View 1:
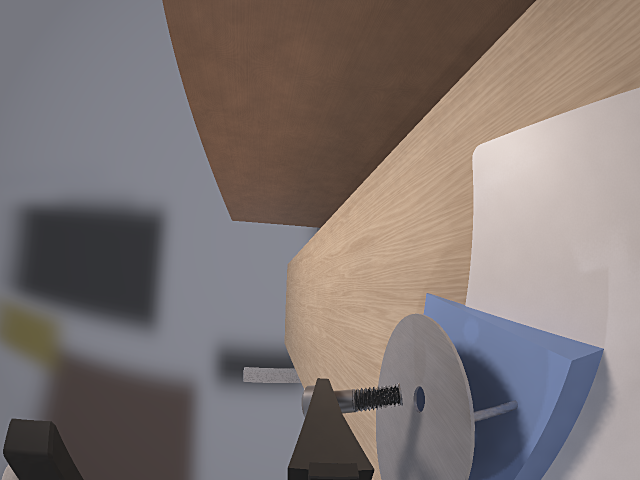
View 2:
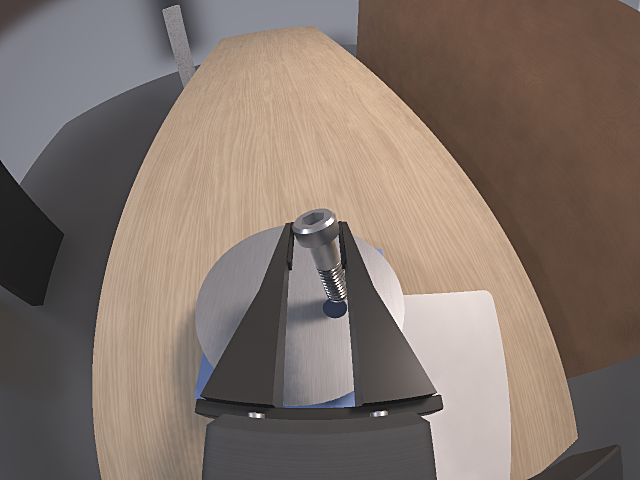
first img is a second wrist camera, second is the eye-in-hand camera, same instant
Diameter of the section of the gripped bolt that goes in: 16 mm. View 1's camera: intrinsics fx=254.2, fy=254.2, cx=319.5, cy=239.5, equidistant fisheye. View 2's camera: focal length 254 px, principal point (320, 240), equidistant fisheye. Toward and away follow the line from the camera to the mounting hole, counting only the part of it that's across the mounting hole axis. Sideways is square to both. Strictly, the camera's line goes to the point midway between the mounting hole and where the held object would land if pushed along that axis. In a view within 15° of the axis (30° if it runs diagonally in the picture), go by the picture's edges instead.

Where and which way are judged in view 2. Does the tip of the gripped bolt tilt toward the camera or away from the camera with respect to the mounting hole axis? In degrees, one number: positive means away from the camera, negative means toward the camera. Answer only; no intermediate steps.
-11
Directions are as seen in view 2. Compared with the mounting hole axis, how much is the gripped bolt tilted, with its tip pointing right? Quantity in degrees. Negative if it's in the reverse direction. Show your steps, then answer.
Tip at (339, 294)
50 mm back along its center line: (317, 232)
If it were straight, that would be at (343, 242)
The difference has a component of 26.6 px left
At about 1.85 px/mm, that's 26.6 / 1.85 = 14.4 mm
Its back end leans asin(14.4 / 50) = 17° that way, so its tip points right
Answer: 17
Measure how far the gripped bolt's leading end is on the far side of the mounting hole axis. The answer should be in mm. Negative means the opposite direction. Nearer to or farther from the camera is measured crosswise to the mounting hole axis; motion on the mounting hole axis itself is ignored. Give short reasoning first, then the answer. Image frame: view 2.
View 2: tip at (339, 294), mounting hole at (335, 307)
View 1: tip at (401, 394), mounting hole at (419, 399)
Let g be the gap along the axis, d the offset away from view 2's camera, and s the offset to the right in view 2
s ≈ 2.0 mm
In view 2 it looks 9.1 mm out along the axis: 0.49 g + 0.87 d - 0.01 s = 9.1
In view 1 it looks 10.6 mm out along the axis: 0.91 g + 0.31 d - 0.27 s = 10.6
Solving: g = 10.7 mm, d = 4.4 mm
Answer: 4.4
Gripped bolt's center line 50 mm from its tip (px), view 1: (321, 403)
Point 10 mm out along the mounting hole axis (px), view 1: (403, 400)
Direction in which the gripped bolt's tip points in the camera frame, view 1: [0.96, -0.20, -0.19]
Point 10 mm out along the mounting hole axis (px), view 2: (335, 300)
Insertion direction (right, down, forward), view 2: [0.01, 0.70, 0.71]
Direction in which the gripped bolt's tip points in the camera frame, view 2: [0.28, 0.81, 0.52]
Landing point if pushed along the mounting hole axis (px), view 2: (338, 302)
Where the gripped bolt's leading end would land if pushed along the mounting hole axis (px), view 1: (417, 392)
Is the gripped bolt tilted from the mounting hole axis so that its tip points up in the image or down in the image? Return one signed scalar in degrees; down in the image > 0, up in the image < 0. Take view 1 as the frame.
-6
